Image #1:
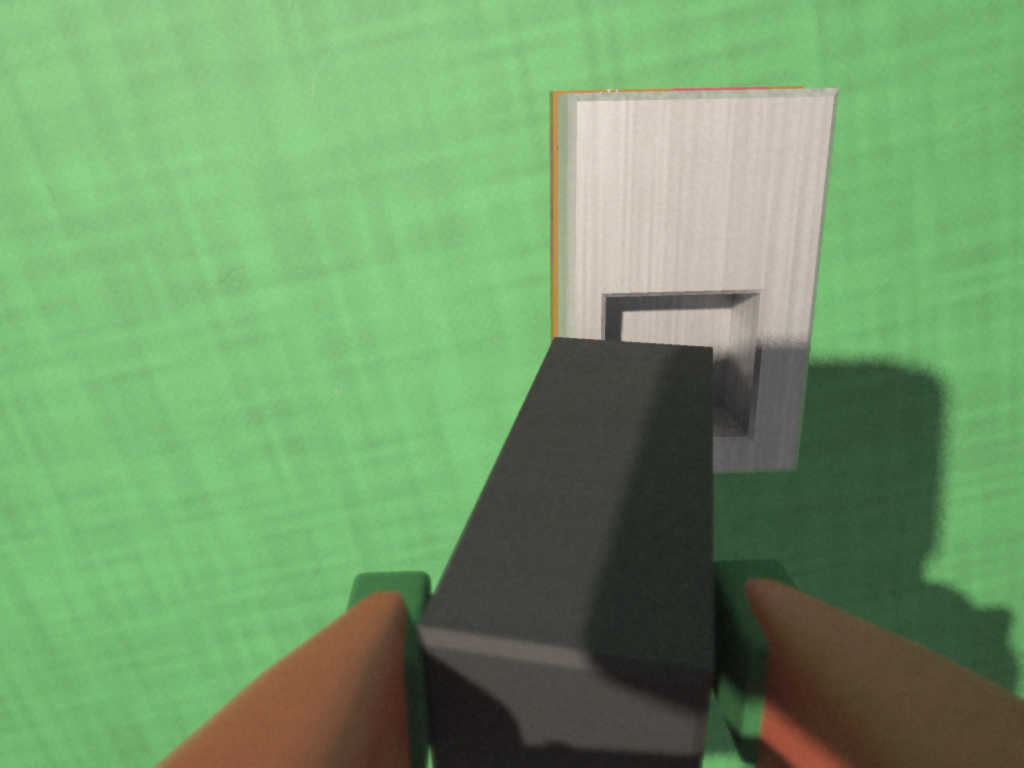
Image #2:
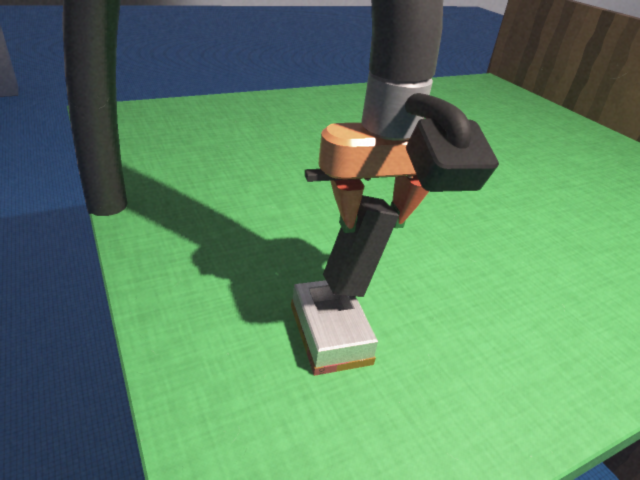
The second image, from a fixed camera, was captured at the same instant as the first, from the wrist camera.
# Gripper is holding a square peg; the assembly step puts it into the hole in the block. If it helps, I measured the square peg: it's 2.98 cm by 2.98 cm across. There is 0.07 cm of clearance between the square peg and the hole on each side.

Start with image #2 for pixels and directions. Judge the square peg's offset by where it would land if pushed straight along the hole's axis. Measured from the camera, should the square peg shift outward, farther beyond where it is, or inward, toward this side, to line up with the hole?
Inward
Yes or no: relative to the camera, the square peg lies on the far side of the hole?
Yes
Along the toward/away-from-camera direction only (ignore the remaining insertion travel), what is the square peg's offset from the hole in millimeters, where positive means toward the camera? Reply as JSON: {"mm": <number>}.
{"mm": -9.7}
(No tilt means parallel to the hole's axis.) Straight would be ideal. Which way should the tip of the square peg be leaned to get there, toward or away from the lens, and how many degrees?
Away from the lens, 12°
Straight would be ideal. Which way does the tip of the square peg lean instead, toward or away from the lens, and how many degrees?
Toward the lens, 12°
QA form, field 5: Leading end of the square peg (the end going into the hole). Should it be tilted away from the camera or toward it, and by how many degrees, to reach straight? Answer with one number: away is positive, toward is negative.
12°
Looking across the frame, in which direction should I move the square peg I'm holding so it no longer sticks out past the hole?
To the left.
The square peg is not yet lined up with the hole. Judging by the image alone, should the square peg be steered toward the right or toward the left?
Toward the left
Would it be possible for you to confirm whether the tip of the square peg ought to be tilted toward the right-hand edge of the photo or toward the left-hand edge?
It ought to be tilted toward the right-hand edge.
